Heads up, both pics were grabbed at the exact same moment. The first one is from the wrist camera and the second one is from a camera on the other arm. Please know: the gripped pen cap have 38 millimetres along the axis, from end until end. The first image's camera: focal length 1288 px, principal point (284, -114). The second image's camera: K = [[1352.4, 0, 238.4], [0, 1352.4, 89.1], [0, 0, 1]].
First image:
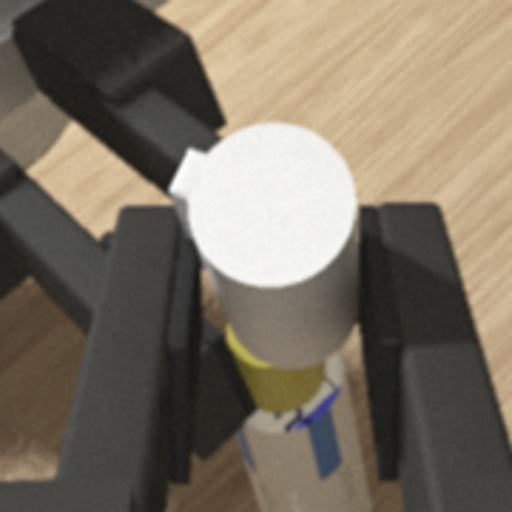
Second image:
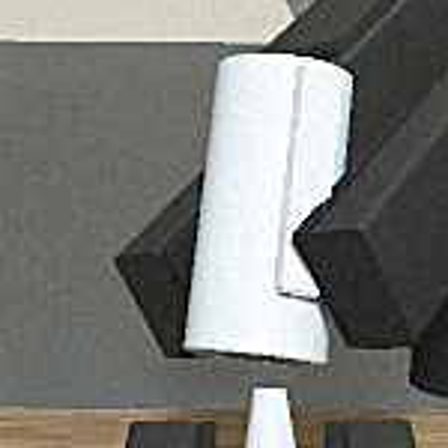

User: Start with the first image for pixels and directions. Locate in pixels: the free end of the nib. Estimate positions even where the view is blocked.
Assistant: (261, 295)
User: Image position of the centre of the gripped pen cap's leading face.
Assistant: (292, 298)
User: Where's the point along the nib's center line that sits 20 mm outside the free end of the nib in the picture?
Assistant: (239, 213)
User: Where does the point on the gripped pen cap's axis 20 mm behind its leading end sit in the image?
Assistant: (282, 252)
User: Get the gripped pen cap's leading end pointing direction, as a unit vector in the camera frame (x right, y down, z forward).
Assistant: [0.07, 0.55, 0.84]
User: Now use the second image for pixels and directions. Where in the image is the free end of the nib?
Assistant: (269, 391)
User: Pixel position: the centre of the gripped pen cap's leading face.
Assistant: (254, 358)
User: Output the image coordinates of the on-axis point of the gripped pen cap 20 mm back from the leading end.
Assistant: (271, 203)
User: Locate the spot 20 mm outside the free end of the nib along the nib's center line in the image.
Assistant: (267, 228)
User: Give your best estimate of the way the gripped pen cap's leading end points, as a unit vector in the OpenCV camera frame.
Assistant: [-0.11, 0.96, -0.25]
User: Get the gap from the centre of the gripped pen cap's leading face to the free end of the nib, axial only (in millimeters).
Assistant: 3
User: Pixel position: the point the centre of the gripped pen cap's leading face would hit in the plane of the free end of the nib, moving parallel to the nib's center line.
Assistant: (254, 383)
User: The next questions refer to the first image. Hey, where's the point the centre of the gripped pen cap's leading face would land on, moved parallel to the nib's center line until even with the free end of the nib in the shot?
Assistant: (295, 310)
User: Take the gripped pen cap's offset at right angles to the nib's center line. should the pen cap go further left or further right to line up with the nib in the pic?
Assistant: further left
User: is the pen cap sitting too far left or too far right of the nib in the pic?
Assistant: too far right
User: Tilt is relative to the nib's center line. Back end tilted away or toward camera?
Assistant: toward
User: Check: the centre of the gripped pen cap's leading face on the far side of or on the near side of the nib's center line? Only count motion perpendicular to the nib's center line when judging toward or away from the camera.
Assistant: near side
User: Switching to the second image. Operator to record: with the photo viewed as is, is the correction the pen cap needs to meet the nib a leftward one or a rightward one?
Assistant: Rightward
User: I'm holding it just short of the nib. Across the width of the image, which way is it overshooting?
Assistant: To the left.
